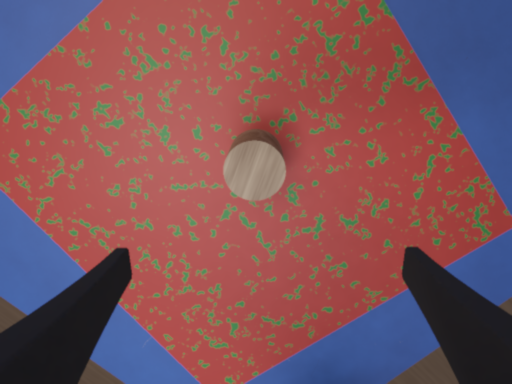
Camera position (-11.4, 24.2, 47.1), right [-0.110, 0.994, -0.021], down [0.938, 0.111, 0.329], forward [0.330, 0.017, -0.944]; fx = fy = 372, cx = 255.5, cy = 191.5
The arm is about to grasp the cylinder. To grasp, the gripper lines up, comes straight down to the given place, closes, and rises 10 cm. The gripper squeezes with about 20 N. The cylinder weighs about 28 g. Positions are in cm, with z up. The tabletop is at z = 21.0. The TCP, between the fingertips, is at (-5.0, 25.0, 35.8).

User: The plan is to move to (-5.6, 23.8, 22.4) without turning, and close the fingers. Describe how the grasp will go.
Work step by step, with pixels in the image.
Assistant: Open fingertips: (180, 153) and (318, 151)
Their height above the table: 1.4 cm
Way in: clear.
The fingers overlap it by 2.7 cm from their tips.
Width at the pads: 3.7 cm
Once gripped, the pads press on it head-on.
Weight: about 28 g
Center of mass: (255, 162), 0.6 cm horizontally from the middle of where it's gripped
The pads can hold that.
Answer: It's held firmly, and lifts cleanly.

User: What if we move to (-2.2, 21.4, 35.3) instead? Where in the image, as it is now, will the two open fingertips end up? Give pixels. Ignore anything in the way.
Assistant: (41, 310) and (287, 310)

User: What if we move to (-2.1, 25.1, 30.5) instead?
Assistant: (168, 258) and (355, 257)
